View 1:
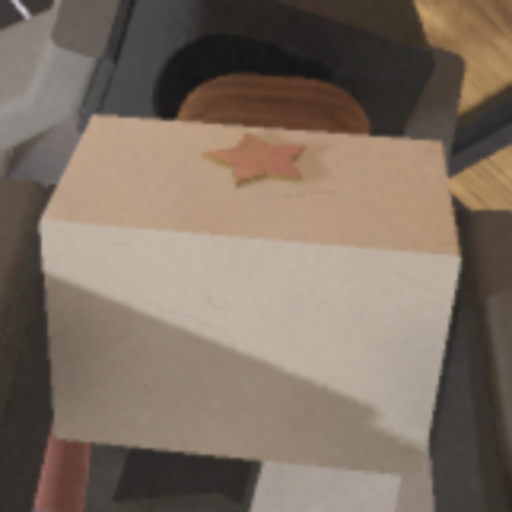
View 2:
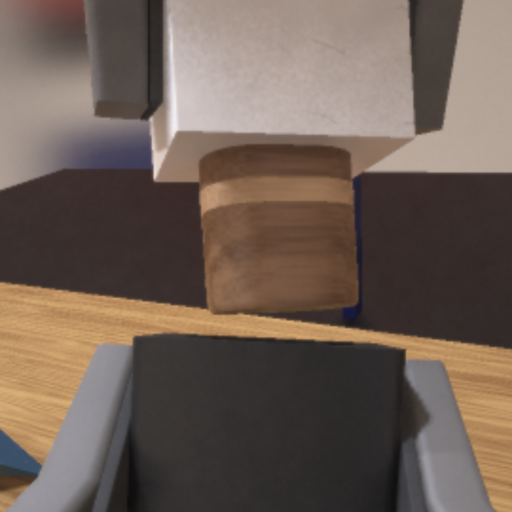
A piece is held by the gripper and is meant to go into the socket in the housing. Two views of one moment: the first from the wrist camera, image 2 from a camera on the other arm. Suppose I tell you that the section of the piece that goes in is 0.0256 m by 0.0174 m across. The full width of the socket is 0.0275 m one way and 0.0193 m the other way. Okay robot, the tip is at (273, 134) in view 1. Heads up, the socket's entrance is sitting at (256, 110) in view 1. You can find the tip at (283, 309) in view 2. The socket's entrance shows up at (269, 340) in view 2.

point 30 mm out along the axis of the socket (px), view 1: (260, 241)
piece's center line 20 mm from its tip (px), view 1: (261, 212)
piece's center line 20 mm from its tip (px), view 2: (276, 189)
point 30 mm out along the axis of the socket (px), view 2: (278, 158)
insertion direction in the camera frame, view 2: [-0.05, 1.00, 0.06]
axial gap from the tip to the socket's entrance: 5.2 mm
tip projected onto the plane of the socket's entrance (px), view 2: (282, 340)
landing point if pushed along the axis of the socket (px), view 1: (272, 114)
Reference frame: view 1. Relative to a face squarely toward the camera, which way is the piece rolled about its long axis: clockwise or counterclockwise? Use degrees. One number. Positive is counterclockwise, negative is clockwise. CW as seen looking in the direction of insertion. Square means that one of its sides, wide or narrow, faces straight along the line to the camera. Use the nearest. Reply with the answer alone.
4
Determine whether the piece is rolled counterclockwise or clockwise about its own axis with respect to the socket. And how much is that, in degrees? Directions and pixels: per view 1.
18° counterclockwise
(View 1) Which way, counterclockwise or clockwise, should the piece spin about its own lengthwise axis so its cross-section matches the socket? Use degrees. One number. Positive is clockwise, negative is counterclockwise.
18
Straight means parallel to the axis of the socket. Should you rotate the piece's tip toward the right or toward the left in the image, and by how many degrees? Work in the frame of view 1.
Toward the left, 5°
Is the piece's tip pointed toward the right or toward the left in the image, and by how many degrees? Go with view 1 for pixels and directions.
Toward the right, 5°
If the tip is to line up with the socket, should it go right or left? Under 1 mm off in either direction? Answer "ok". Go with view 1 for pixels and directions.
left
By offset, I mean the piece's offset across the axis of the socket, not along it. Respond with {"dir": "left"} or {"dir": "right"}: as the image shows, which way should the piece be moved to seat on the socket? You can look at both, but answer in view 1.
{"dir": "left"}
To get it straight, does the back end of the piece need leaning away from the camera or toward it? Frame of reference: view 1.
Away from the camera
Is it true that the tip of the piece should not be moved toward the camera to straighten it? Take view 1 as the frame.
No
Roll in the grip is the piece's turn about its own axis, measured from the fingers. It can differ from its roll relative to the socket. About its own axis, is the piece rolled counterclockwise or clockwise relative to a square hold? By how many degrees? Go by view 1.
0°
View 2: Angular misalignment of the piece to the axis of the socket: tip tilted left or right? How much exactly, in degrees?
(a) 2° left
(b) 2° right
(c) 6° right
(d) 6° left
c
